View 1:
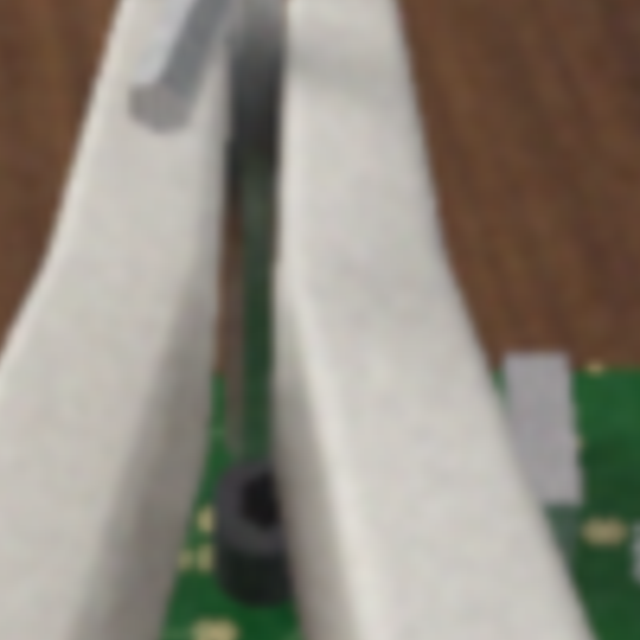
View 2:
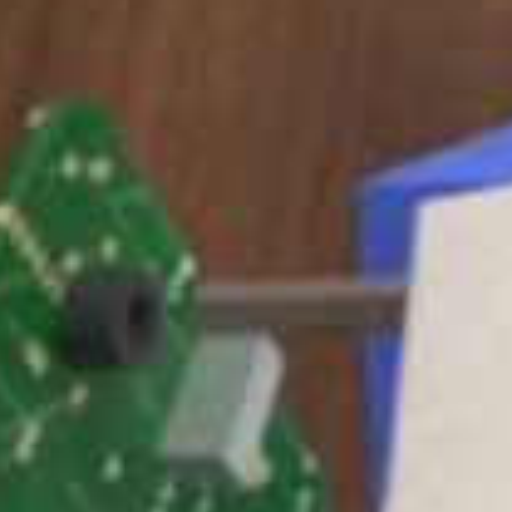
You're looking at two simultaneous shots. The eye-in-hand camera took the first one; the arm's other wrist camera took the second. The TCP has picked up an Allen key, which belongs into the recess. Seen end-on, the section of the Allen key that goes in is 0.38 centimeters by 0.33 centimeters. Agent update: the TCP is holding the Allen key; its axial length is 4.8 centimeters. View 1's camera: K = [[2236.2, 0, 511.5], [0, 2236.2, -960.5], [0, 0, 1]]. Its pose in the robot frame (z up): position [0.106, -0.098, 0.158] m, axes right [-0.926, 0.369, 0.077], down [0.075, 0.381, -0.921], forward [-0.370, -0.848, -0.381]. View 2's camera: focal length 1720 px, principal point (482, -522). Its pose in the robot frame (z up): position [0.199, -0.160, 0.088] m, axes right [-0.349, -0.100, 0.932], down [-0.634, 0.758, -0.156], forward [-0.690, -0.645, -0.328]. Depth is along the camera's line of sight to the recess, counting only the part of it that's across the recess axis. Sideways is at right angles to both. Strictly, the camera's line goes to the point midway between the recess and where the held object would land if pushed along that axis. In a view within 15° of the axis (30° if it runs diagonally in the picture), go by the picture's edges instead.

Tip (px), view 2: (200, 311)
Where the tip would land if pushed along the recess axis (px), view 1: (249, 500)
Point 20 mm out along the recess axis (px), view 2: (371, 321)
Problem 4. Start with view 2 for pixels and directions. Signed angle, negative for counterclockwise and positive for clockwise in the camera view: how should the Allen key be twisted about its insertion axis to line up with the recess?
-16.2°
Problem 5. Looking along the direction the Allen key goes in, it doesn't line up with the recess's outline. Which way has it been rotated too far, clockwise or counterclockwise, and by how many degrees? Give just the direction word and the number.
clockwise 16.2
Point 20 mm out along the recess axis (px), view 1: (277, 291)
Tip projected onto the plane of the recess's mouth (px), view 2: (133, 310)
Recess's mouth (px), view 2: (139, 320)
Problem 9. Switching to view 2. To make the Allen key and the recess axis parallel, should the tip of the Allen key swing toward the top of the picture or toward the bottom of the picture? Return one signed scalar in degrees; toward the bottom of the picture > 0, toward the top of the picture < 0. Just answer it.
-1.8
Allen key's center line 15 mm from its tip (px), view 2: (376, 304)
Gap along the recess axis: 6.0 mm
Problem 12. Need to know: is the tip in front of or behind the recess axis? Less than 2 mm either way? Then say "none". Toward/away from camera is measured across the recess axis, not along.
none
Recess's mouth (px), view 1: (266, 500)
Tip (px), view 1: (251, 440)
